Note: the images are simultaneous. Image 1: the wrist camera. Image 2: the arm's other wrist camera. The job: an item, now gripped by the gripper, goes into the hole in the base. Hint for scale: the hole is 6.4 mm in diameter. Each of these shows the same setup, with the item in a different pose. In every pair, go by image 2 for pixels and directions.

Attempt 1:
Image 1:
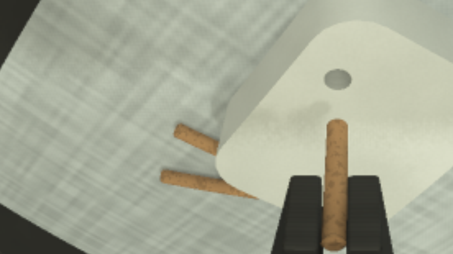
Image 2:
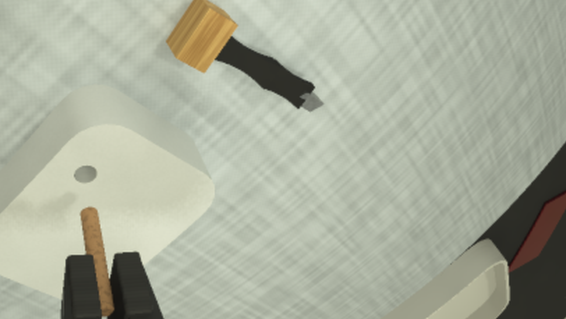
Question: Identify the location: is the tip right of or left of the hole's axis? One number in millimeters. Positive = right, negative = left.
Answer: -0.8
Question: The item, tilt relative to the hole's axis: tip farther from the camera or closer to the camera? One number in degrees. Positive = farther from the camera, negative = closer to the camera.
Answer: 0
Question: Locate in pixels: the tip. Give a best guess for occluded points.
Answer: [88, 211]

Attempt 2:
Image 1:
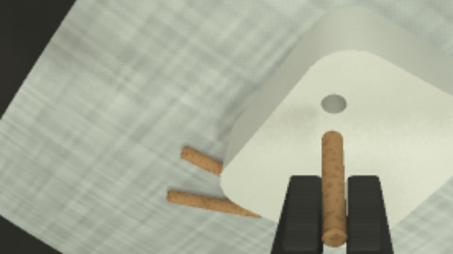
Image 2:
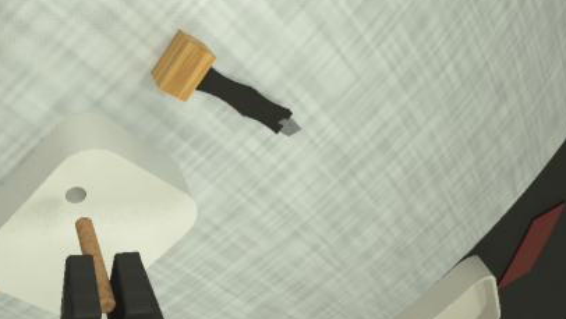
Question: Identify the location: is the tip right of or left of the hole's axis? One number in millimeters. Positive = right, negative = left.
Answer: 0.9
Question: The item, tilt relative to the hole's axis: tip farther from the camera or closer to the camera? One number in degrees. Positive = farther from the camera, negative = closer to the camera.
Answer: 6
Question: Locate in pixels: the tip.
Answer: [83, 222]

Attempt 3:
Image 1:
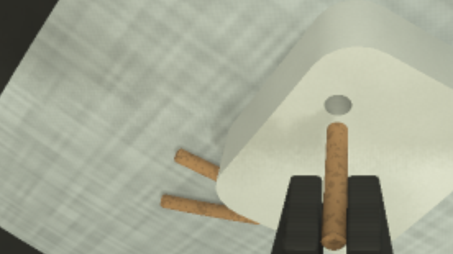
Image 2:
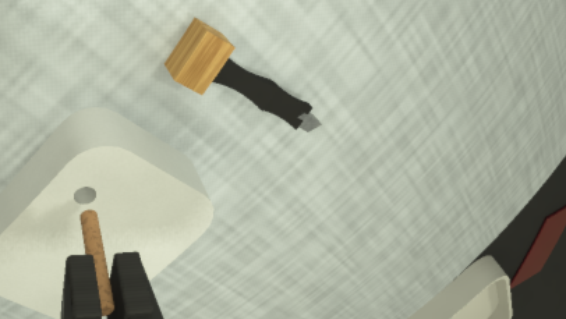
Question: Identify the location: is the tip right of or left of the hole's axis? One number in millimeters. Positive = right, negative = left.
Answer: 0.0
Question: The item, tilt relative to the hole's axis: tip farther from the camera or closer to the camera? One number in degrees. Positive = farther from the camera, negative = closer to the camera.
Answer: 0
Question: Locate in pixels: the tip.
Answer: [88, 214]

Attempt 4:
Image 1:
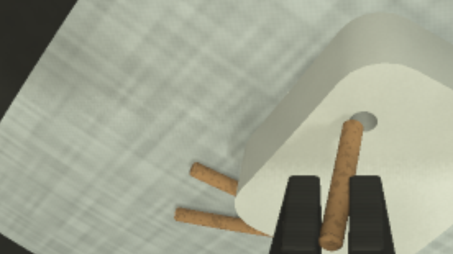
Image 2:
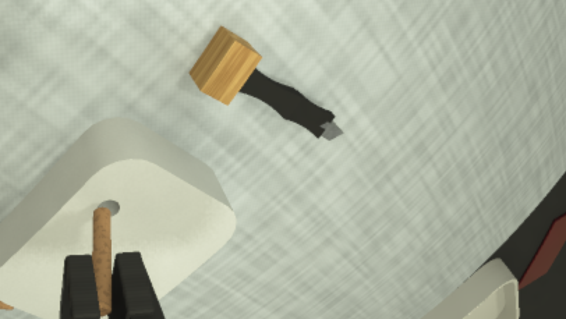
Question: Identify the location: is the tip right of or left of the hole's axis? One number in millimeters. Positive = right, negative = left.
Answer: -1.8
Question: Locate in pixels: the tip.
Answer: [101, 211]

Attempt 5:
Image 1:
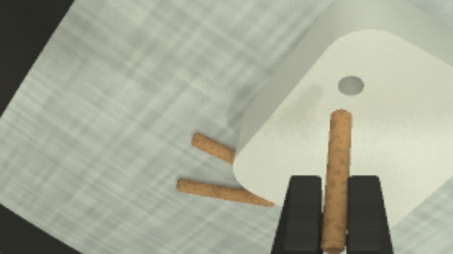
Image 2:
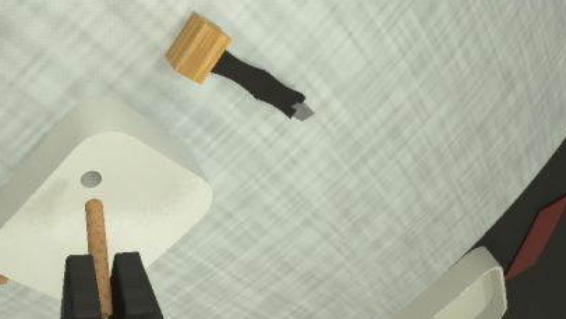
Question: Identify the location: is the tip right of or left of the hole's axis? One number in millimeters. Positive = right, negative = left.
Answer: -0.6
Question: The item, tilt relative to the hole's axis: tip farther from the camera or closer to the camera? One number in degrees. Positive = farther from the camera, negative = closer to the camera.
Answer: -11
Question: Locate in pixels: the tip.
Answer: [93, 202]
